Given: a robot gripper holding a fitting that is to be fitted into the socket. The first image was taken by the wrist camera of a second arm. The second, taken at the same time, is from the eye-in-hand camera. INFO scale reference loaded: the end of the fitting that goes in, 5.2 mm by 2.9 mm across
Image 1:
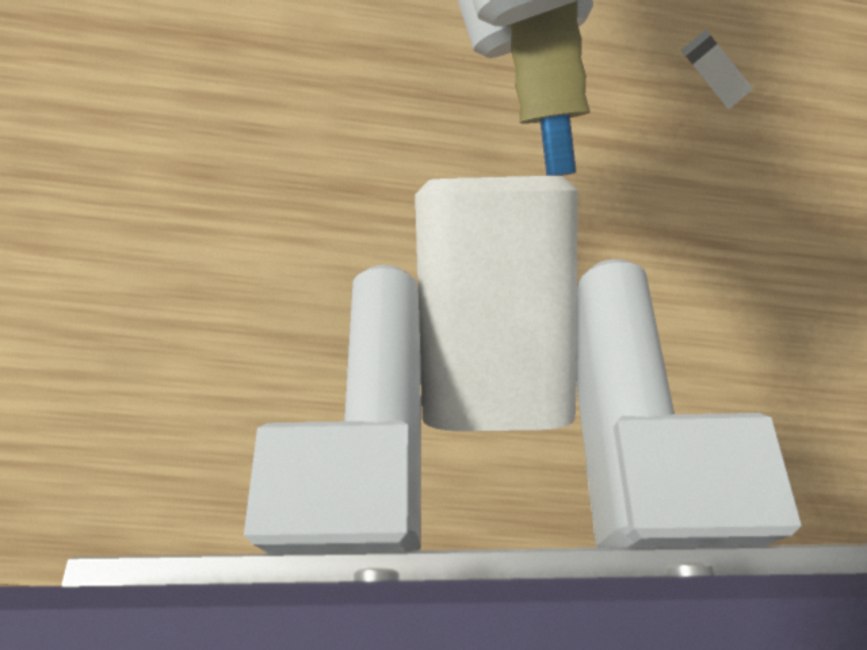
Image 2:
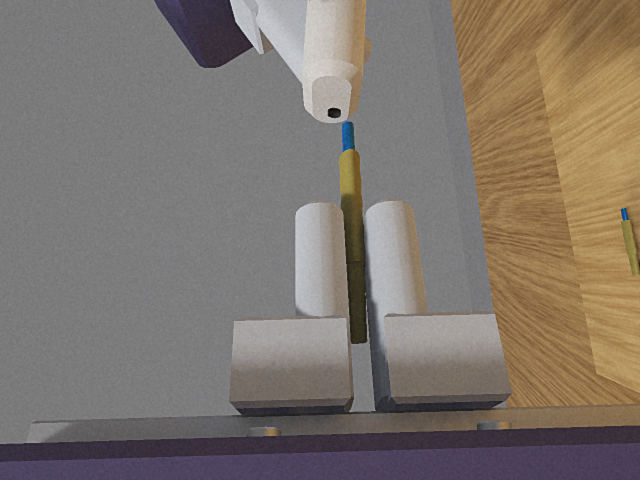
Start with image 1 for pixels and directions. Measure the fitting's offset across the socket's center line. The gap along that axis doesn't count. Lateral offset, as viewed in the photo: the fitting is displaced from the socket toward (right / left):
Right
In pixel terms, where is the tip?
[561, 175]
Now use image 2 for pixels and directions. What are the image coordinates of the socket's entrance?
[334, 113]
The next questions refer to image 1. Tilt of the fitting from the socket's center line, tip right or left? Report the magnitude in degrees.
Right, 7°
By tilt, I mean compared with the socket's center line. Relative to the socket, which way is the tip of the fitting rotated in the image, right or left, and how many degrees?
Right, 7 degrees
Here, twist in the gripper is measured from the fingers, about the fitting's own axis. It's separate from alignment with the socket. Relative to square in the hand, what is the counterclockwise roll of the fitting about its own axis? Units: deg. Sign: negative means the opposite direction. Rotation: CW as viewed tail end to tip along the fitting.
0
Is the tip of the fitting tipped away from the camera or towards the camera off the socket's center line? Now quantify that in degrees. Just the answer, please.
Towards, 4°
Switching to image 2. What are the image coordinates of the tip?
[347, 126]
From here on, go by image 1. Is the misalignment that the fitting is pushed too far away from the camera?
Yes
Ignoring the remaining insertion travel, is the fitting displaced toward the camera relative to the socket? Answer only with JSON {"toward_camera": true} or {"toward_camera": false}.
{"toward_camera": false}
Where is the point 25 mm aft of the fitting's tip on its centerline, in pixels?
[544, 25]
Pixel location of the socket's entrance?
[528, 177]
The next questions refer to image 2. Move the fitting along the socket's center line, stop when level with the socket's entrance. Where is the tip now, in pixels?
[347, 124]
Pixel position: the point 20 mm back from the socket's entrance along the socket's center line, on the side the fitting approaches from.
[329, 192]
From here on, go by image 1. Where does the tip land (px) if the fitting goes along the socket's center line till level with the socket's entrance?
[561, 177]
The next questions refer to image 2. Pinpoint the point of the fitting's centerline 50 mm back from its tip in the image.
[357, 325]
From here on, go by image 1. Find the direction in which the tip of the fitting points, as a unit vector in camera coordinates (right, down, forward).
[0.13, 0.99, 0.08]
